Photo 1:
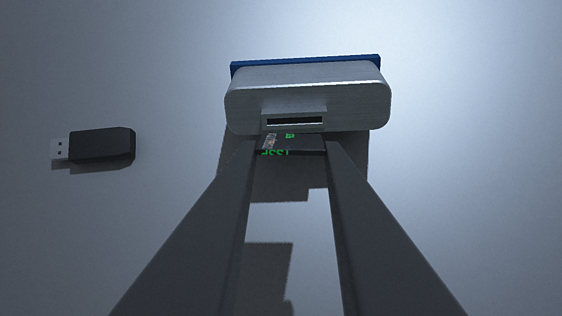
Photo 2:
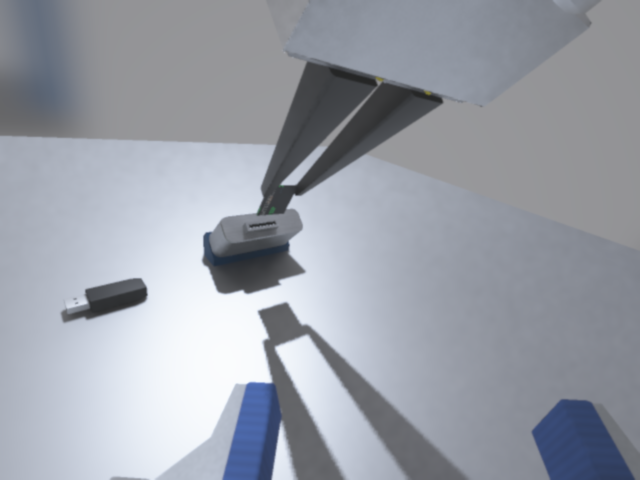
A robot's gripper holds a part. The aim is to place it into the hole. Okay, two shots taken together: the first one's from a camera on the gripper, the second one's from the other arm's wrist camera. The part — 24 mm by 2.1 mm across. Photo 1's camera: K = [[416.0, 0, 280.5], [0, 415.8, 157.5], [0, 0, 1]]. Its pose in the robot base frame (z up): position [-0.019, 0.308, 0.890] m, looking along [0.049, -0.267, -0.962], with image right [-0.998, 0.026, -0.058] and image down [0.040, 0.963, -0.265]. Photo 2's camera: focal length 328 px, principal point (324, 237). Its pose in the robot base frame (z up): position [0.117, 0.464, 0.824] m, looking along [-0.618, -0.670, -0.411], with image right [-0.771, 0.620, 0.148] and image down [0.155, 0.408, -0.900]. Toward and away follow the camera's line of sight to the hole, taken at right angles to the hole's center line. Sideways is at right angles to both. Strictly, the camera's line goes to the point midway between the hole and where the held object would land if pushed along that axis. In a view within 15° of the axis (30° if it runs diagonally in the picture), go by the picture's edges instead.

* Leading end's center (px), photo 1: (291, 136)
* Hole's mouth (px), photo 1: (294, 120)
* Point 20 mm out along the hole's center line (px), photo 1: (294, 139)
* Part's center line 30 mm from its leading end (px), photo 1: (290, 151)
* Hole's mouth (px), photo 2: (262, 224)
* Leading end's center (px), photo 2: (270, 214)
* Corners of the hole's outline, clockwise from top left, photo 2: (248, 224), (275, 220), (276, 224), (250, 228)
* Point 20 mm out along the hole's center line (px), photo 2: (272, 214)
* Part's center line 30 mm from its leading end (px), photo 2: (283, 187)
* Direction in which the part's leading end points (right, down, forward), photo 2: [-0.42, 0.60, 0.68]
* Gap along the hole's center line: 19 mm
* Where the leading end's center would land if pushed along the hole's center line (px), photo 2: (261, 223)
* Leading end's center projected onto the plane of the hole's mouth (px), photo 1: (291, 118)
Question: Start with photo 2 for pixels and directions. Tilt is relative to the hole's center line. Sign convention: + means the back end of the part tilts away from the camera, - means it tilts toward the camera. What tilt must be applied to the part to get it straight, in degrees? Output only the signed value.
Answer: -8
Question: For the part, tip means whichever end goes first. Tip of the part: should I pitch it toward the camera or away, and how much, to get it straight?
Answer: Away, 8°
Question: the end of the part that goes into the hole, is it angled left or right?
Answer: right
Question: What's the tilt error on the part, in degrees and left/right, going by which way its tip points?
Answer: 13° right
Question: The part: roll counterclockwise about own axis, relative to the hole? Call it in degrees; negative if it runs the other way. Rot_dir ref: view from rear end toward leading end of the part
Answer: -3
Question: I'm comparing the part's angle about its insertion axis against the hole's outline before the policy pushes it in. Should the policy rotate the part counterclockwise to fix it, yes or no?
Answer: Yes.
